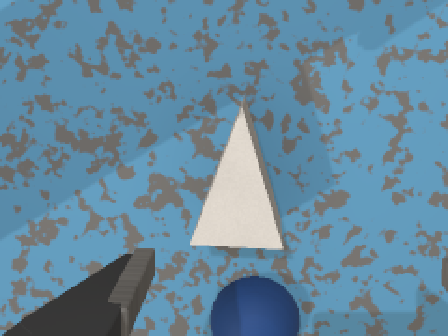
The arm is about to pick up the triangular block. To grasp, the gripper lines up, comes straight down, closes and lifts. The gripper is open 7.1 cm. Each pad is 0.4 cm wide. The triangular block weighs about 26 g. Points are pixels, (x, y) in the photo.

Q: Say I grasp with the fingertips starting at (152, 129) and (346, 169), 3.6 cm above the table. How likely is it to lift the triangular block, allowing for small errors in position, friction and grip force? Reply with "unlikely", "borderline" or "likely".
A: unlikely
